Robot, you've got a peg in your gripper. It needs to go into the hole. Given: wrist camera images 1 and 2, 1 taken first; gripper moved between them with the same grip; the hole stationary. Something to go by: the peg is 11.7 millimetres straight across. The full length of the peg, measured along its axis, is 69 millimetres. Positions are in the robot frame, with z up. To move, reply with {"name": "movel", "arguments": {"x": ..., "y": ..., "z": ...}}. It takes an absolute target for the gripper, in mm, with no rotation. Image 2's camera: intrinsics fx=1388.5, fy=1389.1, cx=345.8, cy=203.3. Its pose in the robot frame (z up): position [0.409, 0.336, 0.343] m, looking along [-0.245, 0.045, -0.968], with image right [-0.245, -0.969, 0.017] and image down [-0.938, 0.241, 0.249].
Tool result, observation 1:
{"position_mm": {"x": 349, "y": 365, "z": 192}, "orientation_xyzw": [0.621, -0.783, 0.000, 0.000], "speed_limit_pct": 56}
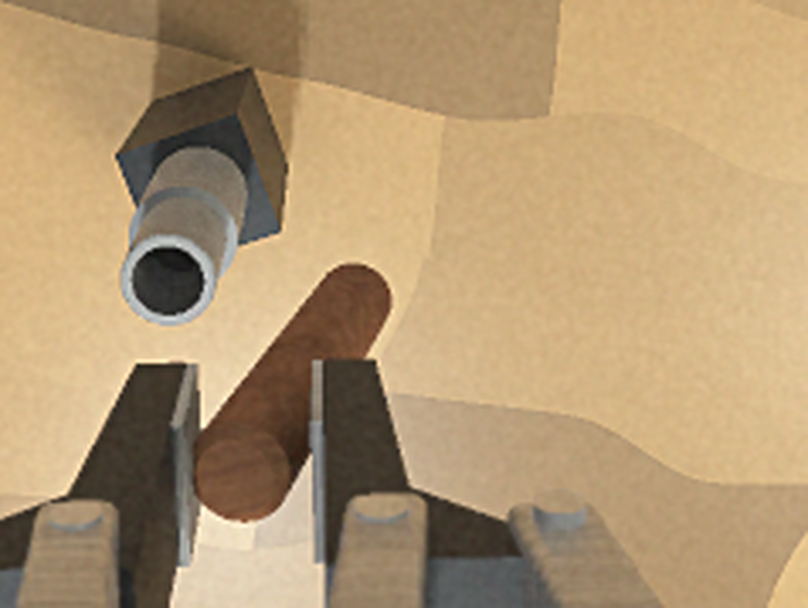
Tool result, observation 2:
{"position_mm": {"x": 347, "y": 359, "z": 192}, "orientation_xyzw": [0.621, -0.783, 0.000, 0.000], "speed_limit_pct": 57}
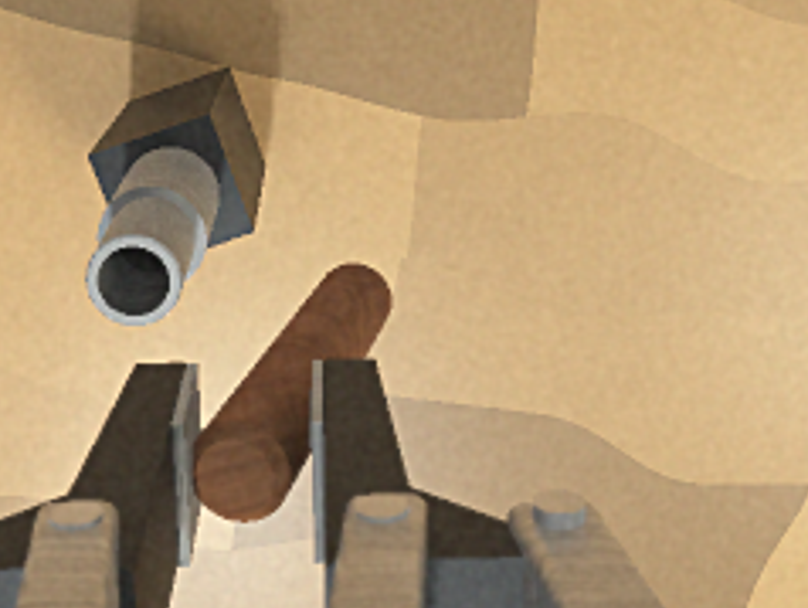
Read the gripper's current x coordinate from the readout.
347
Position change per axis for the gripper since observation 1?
{"x": -2, "y": -6, "z": 0}
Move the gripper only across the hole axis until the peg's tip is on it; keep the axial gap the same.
{"name": "movel", "arguments": {"x": 354, "y": 395, "z": 192}}
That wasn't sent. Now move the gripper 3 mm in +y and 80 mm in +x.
{"name": "movel", "arguments": {"x": 427, "y": 362, "z": 192}}
